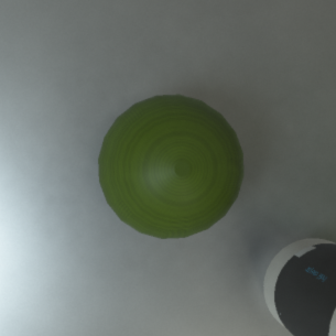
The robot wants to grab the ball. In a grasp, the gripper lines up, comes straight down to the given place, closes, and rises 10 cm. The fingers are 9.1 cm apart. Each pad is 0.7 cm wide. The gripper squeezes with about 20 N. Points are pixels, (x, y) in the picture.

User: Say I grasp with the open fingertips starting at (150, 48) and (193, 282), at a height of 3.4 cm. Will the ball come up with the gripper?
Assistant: Yes.
